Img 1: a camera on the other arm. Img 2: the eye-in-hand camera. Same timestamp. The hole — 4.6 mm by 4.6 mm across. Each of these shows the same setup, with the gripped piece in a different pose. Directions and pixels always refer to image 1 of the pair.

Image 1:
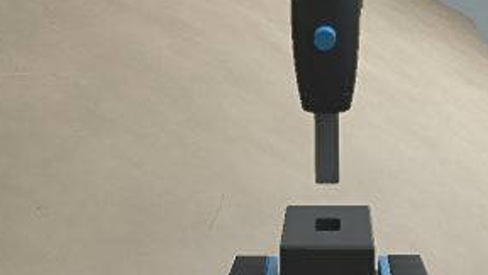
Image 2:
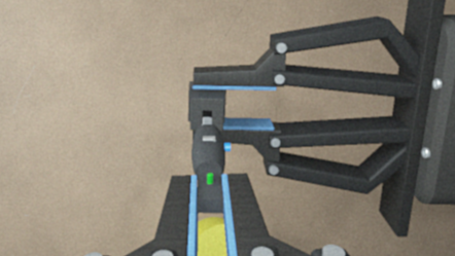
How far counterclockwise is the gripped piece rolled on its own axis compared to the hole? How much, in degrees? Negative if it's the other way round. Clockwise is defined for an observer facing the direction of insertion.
0
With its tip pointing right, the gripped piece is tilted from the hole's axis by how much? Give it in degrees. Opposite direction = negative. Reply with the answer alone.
0
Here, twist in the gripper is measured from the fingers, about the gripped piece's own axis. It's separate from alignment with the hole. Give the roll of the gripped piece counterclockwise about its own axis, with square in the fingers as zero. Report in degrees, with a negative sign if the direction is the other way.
-4
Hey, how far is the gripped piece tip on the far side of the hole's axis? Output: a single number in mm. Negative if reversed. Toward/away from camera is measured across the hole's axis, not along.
0.0
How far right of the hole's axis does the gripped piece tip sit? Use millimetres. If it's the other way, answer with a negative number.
0.0
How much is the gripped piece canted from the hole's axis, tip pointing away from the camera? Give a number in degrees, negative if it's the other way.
0
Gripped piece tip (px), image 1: (327, 179)
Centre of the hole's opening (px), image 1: (327, 224)

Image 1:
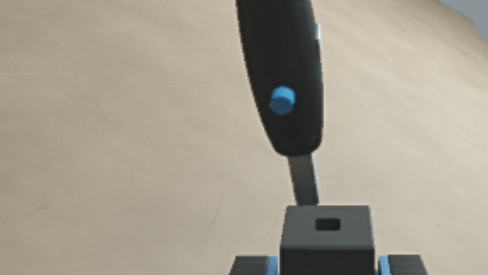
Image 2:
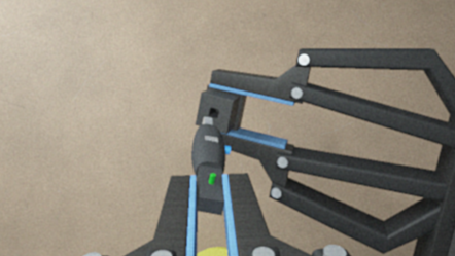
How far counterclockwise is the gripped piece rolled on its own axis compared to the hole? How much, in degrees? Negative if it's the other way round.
-2
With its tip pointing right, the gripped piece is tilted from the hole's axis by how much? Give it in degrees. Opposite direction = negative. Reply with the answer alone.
6
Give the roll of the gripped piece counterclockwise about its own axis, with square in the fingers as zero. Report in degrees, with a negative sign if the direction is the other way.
-14
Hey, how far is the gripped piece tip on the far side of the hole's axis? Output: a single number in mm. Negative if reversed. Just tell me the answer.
1.2
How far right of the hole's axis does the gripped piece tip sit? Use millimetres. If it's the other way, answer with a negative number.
-3.4
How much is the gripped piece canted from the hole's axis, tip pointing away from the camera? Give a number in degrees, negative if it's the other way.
19
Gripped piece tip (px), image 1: (308, 197)
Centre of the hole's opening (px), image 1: (327, 224)
